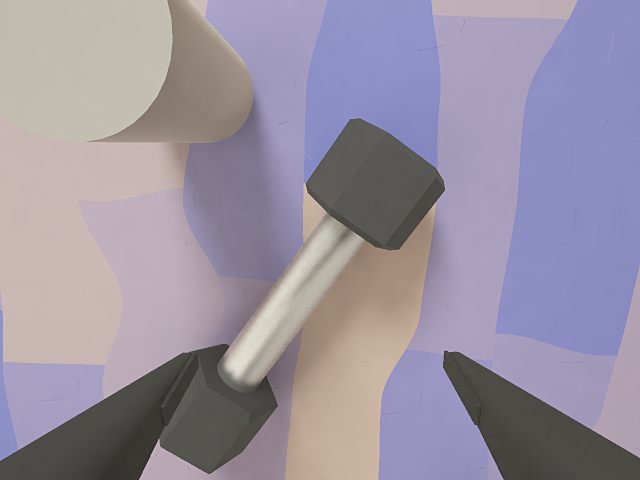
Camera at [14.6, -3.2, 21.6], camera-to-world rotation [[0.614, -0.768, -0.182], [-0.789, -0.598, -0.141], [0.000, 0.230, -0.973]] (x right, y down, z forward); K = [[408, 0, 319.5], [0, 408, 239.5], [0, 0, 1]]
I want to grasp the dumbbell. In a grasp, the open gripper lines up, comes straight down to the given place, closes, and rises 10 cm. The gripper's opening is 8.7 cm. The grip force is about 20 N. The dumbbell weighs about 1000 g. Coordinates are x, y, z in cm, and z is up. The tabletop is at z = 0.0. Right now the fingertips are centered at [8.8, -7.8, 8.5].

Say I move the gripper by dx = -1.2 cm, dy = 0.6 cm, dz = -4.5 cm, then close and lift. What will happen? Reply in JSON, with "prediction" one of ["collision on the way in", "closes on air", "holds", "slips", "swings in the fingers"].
{"prediction": "closes on air"}

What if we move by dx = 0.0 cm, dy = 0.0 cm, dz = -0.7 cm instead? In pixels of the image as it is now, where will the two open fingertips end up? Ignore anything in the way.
[204, 349] and [437, 348]

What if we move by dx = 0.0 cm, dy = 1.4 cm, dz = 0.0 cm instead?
[166, 337] and [414, 337]

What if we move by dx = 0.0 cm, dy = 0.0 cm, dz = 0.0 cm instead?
[198, 359] and [443, 358]

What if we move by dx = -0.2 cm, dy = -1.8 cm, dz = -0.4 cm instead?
[239, 384] and [473, 384]

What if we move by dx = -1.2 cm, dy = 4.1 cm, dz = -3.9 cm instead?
[131, 281] and [328, 281]

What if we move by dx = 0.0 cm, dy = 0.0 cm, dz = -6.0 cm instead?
[233, 297] and [407, 297]

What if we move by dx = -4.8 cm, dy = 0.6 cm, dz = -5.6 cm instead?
[167, 363] and [339, 362]
